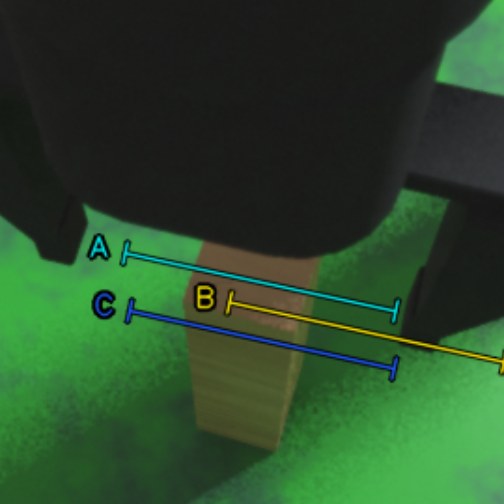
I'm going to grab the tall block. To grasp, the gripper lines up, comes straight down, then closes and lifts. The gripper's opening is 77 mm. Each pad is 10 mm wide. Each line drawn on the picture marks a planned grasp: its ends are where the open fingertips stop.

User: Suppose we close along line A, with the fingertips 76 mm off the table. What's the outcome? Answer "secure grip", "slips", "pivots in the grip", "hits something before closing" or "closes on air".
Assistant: secure grip
